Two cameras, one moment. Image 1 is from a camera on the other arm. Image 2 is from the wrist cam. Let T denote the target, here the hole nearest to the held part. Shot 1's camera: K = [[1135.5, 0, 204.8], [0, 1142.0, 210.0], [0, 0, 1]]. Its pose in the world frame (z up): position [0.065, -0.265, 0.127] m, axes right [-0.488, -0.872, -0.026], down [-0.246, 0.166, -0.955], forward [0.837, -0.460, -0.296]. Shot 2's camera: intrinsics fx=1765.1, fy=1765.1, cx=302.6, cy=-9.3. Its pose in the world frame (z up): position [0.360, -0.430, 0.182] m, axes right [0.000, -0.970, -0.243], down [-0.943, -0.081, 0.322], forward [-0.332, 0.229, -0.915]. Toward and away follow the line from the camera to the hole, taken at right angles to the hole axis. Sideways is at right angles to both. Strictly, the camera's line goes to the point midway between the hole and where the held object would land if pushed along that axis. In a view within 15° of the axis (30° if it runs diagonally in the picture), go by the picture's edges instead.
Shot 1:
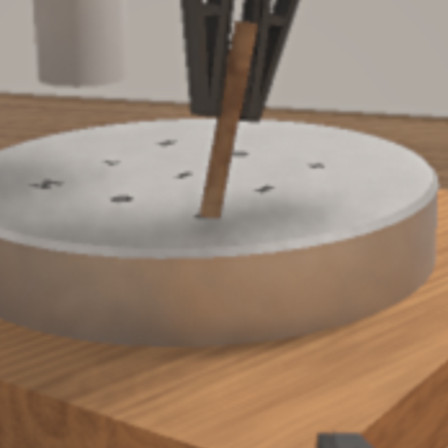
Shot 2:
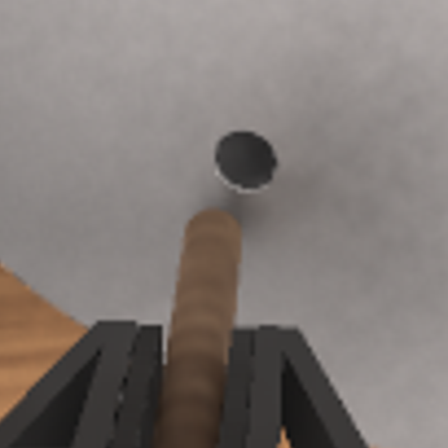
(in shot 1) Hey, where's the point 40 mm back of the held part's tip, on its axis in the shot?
[241, 46]
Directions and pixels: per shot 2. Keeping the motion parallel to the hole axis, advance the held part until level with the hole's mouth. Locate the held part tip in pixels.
[219, 225]
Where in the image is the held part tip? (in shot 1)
[209, 216]
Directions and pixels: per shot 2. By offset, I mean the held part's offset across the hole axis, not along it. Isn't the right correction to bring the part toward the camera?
Yes
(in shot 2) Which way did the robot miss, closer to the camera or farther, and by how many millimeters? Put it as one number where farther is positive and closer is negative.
+7 mm
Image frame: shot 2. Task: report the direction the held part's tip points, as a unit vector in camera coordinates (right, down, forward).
[0.01, -0.33, 0.94]
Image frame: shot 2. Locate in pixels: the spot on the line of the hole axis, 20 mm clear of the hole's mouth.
[175, 266]
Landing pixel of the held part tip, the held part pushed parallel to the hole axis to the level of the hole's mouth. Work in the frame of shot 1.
[209, 224]
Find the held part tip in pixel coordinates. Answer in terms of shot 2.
[213, 235]
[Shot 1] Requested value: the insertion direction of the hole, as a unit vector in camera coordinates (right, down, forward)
[0.03, 0.95, 0.30]
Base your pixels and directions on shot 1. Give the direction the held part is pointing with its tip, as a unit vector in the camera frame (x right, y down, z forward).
[-0.18, 0.97, 0.18]
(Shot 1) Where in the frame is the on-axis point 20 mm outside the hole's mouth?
[203, 133]
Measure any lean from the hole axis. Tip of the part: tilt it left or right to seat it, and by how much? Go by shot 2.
Right by 12°
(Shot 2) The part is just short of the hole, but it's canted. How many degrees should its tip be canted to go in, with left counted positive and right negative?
-12°
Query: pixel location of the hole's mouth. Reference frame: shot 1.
[205, 215]
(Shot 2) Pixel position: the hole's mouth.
[245, 161]
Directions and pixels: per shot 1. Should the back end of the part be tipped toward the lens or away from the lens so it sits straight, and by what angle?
Toward the lens, 7°
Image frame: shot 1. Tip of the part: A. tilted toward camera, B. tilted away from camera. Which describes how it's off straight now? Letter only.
A
